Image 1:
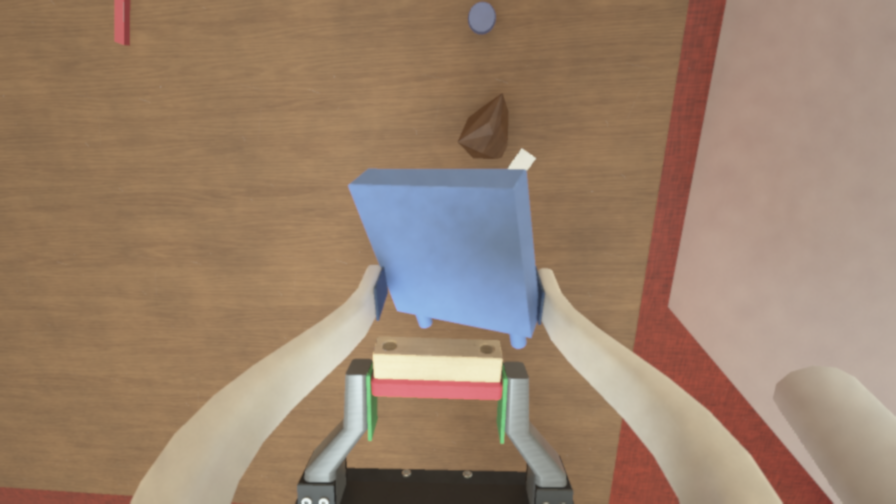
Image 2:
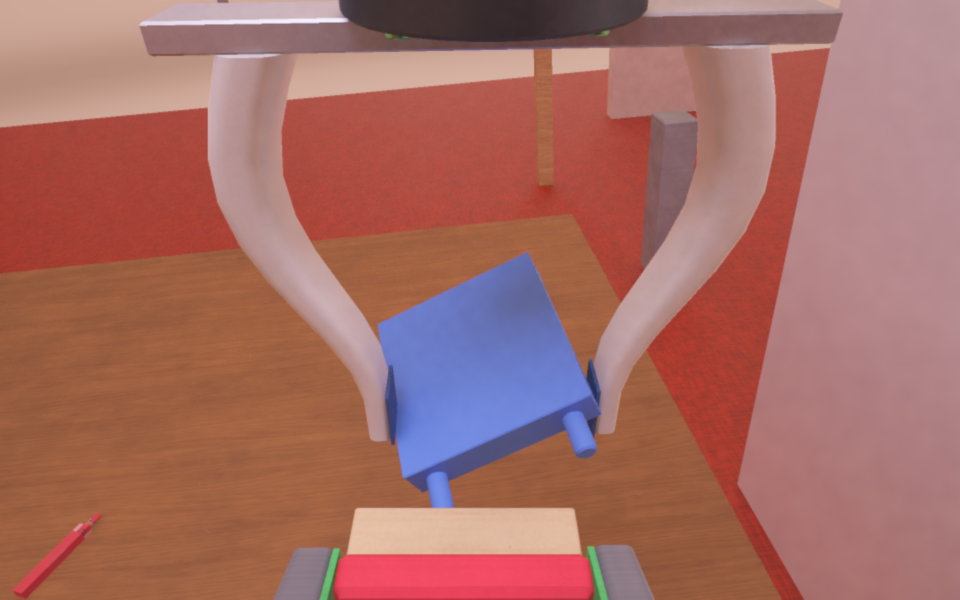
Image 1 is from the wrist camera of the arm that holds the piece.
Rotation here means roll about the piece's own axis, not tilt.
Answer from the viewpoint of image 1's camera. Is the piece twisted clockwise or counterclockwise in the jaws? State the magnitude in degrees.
Clockwise, 23°
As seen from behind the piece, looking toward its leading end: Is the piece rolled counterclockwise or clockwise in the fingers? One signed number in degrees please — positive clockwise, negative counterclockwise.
23
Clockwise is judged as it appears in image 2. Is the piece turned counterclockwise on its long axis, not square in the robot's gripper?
Yes
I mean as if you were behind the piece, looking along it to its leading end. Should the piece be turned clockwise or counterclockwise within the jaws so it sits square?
Counterclockwise
